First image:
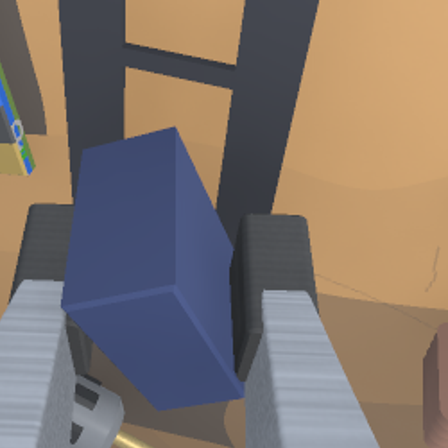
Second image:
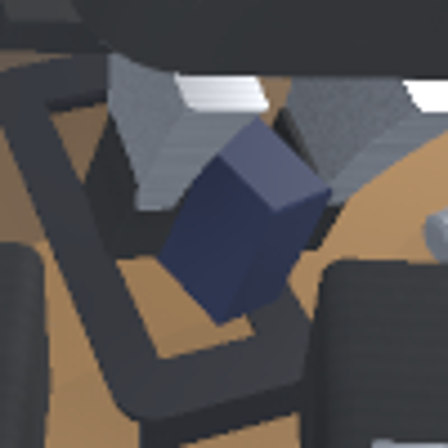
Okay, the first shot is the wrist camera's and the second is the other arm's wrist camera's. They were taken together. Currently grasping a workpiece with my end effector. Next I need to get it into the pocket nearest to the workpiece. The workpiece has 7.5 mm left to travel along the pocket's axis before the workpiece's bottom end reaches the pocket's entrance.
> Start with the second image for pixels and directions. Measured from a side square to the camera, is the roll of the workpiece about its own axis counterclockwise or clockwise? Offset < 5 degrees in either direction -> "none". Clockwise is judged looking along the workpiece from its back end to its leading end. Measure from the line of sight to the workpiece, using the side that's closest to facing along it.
Clockwise

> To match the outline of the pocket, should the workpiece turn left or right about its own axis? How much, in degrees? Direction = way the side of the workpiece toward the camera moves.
Left, 22 degrees

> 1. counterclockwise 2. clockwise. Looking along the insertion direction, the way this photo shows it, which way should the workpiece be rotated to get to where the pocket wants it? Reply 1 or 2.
2

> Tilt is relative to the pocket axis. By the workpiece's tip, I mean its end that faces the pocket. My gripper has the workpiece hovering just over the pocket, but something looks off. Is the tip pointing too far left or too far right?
Too far left.

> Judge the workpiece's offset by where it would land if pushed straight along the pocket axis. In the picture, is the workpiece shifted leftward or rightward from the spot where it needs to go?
It's shifted rightward.

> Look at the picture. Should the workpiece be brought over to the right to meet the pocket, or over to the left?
left

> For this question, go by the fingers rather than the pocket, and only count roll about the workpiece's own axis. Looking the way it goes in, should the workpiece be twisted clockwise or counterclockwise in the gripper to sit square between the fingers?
It should be twisted clockwise in the gripper.

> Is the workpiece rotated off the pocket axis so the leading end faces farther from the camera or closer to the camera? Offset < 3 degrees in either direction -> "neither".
neither

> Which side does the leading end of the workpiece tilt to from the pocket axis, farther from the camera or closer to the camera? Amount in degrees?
0 degrees

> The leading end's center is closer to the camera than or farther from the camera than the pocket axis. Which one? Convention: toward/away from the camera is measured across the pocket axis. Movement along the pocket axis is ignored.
Closer

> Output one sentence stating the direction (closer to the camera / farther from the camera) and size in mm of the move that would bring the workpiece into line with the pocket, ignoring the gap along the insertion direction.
Move it 1.1 mm farther from the camera.

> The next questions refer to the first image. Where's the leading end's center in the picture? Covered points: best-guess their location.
[166, 203]

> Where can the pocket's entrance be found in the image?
[169, 166]

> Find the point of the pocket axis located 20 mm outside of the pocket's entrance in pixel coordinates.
[132, 245]

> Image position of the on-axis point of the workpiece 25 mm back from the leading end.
[164, 336]

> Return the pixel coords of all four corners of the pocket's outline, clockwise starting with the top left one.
[121, 65], [232, 89], [209, 248], [121, 225]

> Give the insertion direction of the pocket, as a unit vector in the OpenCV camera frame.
[0.27, -0.63, 0.73]

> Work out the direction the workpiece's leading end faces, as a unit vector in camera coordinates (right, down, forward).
[-0.01, -0.74, 0.68]

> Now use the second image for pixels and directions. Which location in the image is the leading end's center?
[188, 251]

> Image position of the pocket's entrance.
[175, 276]

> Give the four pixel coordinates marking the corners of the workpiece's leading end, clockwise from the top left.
[105, 203], [160, 183], [272, 300], [218, 326]

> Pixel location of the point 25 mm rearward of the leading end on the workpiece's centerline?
[233, 151]

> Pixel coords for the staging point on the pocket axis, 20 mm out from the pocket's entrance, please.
[175, 196]

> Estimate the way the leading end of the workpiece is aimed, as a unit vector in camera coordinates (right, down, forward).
[-0.32, 0.72, 0.62]

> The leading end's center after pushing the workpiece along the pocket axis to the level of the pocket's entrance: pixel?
[188, 281]

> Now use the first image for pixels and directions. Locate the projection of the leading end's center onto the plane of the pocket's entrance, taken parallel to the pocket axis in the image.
[178, 176]

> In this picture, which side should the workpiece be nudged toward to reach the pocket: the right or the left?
It should be nudged toward the left.
